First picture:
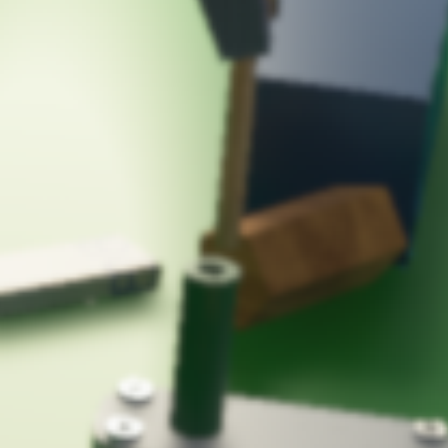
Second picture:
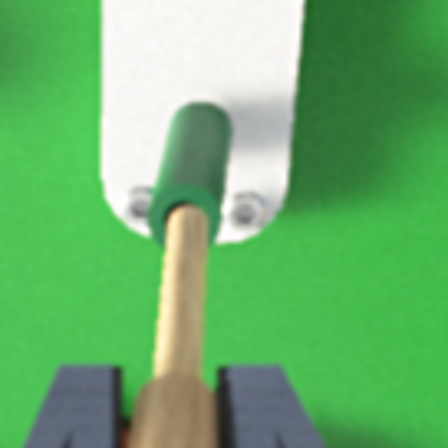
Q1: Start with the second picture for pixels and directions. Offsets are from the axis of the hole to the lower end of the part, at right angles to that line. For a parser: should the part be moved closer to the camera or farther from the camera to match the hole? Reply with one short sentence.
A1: It should be moved farther from the camera.

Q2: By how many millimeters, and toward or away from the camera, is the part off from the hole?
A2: 2 mm toward the camera.

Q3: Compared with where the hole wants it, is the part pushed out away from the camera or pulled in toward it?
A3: Pulled in

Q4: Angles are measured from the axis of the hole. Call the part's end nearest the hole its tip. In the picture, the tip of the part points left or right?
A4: left

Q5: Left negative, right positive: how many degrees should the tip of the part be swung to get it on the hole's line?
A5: 2°

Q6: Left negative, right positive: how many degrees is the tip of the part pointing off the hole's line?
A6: -2°
